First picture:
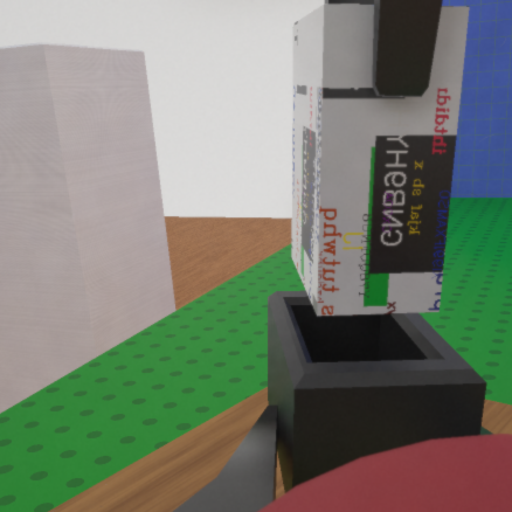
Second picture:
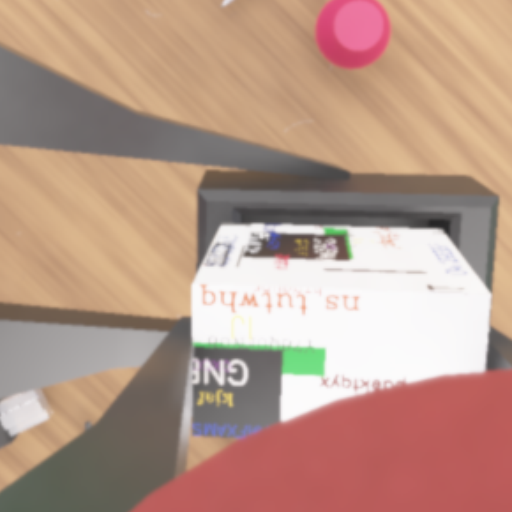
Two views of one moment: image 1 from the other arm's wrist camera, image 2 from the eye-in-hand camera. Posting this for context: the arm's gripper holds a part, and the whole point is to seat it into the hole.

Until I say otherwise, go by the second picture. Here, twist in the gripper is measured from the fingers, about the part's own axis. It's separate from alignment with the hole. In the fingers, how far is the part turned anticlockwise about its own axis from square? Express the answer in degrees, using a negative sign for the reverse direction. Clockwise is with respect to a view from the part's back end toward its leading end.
-0.1
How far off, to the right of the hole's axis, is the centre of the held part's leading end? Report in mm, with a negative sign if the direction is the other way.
-4.3
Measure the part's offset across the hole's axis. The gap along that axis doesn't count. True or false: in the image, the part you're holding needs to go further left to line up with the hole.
False
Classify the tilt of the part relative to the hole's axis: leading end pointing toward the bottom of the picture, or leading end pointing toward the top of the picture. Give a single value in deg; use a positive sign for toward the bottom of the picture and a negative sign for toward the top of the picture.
+0.8
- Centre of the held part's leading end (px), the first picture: (355, 281)
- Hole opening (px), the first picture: (353, 323)
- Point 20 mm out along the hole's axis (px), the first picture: (356, 247)
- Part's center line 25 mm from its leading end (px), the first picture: (360, 177)
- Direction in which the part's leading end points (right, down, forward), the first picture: [-0.01, 0.92, 0.39]
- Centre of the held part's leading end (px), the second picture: (328, 285)
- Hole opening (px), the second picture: (343, 275)
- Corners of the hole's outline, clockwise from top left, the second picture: (241, 216), (452, 221), (444, 334), (238, 328)
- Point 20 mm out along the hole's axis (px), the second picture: (351, 297)
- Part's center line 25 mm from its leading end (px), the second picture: (331, 314)
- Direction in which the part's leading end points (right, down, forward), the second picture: [0.08, -0.21, 0.97]
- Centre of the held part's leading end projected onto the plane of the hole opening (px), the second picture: (325, 272)
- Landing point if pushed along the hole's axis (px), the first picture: (353, 329)
